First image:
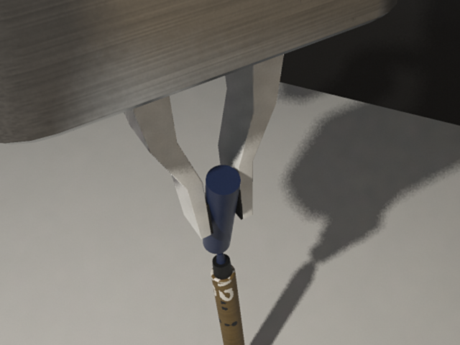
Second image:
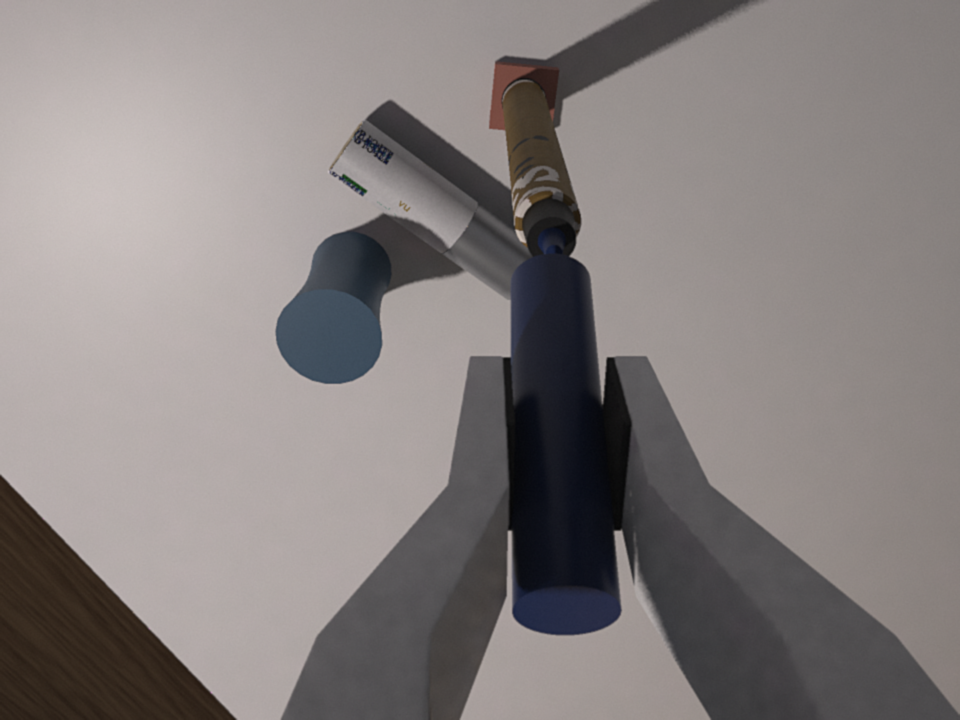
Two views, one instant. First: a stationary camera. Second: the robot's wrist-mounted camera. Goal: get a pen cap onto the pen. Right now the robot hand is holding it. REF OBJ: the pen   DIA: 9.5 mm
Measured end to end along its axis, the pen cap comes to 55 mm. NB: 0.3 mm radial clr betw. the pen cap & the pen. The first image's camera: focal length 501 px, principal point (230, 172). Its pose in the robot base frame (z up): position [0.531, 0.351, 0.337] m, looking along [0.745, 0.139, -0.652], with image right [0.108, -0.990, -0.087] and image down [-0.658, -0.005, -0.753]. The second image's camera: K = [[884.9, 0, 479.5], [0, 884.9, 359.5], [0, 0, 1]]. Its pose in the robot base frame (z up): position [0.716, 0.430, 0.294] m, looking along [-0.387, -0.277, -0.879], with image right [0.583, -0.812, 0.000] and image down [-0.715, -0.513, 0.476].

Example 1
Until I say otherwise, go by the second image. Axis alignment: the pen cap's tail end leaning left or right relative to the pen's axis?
Left
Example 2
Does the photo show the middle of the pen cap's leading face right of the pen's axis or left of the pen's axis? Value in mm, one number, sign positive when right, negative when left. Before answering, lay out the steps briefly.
Leading end at (550, 282), pen at (554, 252)
Gap along the axis ≈ 9.8 mm
Pushed straight on, it lands at (546, 258)
Its miss has a component of 8.7 px left
Scale that way ≈ 6.09 px/mm
Offset = 8.7 / 6.09 = 1.4 mm
Final answer: -1.4
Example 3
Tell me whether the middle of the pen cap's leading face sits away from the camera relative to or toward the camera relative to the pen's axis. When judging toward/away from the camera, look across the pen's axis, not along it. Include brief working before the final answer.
The second image: leading end at (550, 282), pen at (554, 252)
The first image: leading end at (216, 241), pen at (219, 252)
Let g be the gap along the axis, d the offset away from the second image's camera, and s the offset to the right in the second image
s ≈ -1.4 mm
In the second image it looks 4.4 mm out along the axis: 0.37 g + 0.93 d + 0.01 s = 4.4
In the first image it looks 5.3 mm out along the axis: 0.65 g - 0.63 d + 0.42 s = 5.3
Solving: g = 9.9 mm, d = 0.8 mm
Final answer: Away
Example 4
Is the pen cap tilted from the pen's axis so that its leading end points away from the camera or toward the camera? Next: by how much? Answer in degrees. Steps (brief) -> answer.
Leading end at (550, 282)
50 mm back along its center line: (564, 574)
If it were straight, that would be at (583, 471)
The difference has a component of 115.5 px away from the camera
At about 7.06 px/mm, that's 115.5 / 7.06 = 16.4 mm
Its tail end leans asin(16.4 / 50) = 19° that way, so its leading end points toward the camera
Final answer: 19° toward
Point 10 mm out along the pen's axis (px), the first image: (217, 238)
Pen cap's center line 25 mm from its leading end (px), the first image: (219, 216)
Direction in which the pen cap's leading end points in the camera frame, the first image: [-0.07, 0.52, 0.85]
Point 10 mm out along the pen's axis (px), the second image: (558, 276)
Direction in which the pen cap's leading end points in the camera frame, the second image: [0.02, -0.75, 0.67]
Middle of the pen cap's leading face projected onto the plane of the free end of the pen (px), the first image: (218, 255)
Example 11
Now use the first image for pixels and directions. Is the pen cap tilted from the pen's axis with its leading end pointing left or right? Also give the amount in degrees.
6° left
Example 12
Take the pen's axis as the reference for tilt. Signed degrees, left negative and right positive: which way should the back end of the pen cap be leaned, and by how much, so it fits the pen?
-6°
